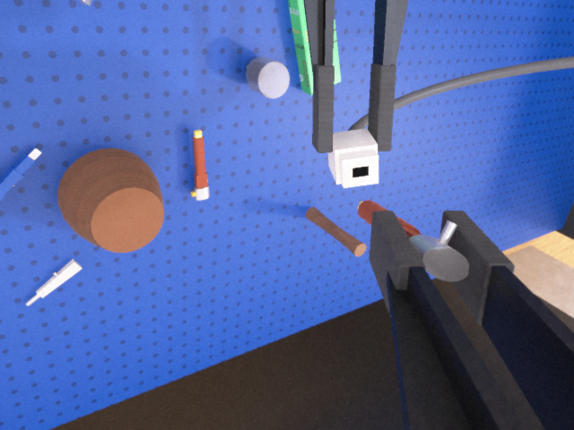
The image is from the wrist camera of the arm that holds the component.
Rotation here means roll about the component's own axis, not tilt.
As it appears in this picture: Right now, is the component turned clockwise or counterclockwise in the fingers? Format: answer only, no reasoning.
clockwise
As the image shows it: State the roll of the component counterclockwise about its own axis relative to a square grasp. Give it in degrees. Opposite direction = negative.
-24
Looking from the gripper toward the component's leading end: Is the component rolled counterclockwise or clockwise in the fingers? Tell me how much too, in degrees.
24° clockwise
